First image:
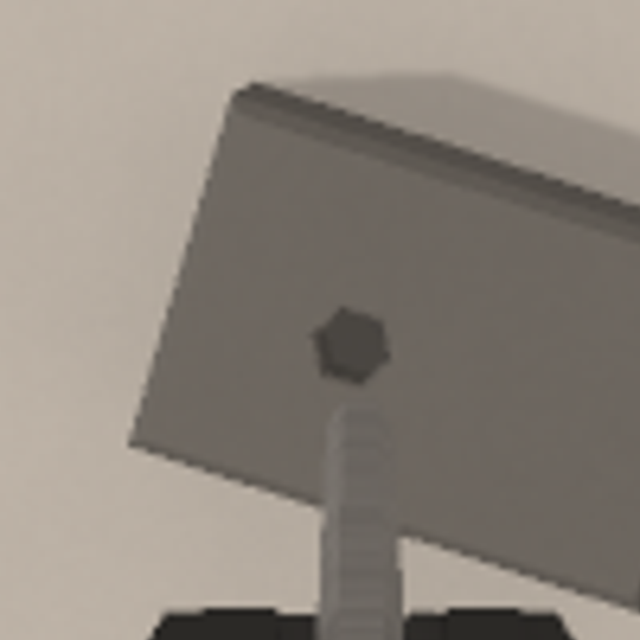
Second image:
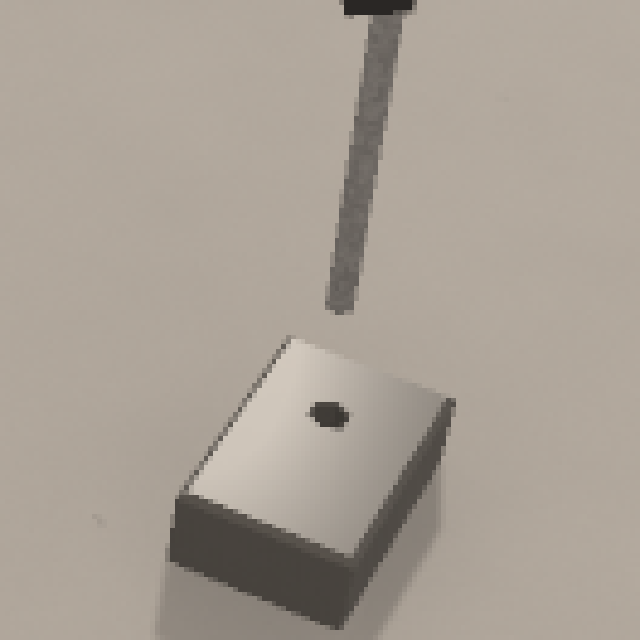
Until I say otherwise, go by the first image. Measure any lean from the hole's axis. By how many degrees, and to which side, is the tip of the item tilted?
6° to the left
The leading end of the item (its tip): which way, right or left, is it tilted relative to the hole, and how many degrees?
Left, 6°
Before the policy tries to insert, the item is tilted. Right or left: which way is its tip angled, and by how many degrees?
Left, 6 degrees
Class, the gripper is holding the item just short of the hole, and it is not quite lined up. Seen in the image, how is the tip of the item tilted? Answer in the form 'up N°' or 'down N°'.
up 2°
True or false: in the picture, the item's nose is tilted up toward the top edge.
True
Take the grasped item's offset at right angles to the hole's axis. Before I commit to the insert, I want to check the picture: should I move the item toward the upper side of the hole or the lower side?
Move it toward the upper side in the picture.
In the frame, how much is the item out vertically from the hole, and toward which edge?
1.3 mm, toward the bottom edge
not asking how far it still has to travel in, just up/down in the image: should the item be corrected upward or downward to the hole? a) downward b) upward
b
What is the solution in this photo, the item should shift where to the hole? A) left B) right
A
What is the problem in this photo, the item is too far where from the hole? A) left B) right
B
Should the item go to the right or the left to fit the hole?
It should go to the left.
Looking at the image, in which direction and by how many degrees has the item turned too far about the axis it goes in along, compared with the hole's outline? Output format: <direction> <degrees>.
counterclockwise 17
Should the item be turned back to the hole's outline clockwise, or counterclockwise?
clockwise
